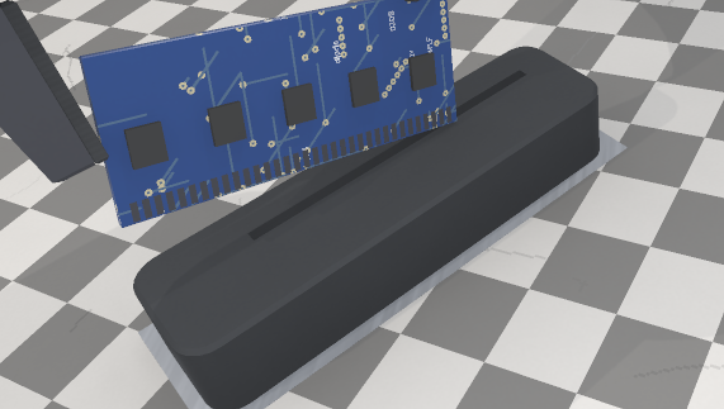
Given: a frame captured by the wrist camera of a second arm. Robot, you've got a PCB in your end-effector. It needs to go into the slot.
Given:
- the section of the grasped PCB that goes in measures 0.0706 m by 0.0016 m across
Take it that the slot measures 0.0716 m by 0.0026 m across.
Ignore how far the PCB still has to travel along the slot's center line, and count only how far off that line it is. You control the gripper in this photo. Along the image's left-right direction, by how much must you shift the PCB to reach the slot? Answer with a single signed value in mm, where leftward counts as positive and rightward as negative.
-19 mm
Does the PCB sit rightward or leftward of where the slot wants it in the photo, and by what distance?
Leftward, 19 mm
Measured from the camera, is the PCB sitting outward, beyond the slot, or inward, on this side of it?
Inward
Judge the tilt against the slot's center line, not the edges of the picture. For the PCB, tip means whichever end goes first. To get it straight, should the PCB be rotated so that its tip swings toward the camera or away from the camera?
Away from the camera
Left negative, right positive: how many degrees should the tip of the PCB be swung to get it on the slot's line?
8°
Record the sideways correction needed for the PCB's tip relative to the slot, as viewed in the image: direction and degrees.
Right, 8°
